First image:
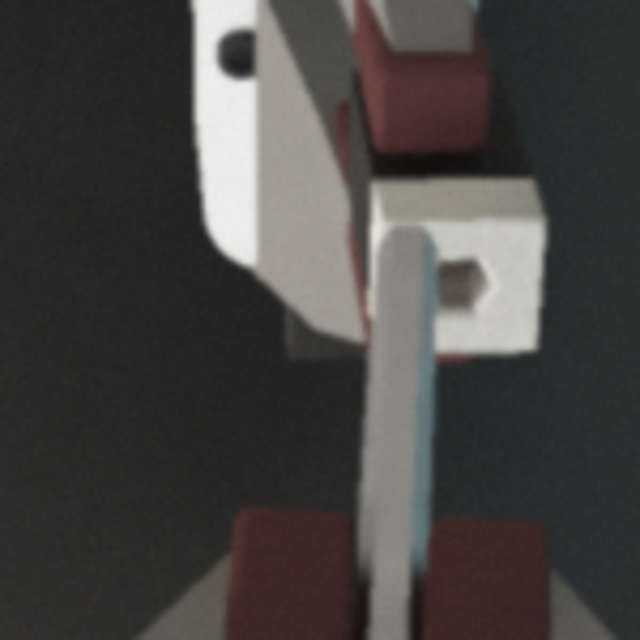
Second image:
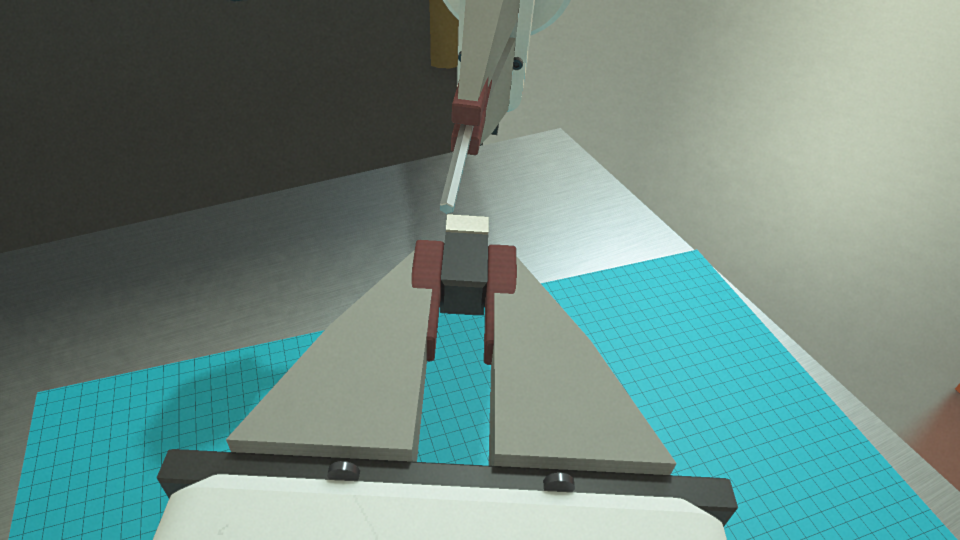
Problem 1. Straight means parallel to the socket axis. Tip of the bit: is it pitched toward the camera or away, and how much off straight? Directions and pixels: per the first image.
Toward, 4°
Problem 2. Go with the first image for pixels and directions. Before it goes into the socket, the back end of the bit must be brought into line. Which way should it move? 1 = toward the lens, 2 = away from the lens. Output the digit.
1
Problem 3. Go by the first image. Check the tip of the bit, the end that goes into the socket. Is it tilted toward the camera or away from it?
Toward the camera
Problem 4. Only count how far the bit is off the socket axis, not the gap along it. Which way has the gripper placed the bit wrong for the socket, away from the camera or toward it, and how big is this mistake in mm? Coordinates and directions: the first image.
Toward the camera, 6.4 mm.
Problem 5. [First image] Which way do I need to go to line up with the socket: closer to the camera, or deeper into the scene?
Deeper into the scene.
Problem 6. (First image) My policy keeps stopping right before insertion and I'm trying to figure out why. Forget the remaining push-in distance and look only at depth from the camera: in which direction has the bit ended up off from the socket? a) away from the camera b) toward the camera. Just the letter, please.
b
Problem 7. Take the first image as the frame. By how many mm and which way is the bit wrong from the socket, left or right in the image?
2.8 mm left
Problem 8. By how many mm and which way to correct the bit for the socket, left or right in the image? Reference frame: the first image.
2.8 mm right
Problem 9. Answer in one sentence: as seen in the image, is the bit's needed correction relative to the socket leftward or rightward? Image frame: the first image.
Its needed correction is rightward.
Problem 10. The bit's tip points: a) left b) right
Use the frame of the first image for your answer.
b
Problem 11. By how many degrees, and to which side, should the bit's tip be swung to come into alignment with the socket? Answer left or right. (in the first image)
9 degrees, left
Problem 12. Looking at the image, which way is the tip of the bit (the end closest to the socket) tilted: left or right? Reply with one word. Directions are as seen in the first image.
right
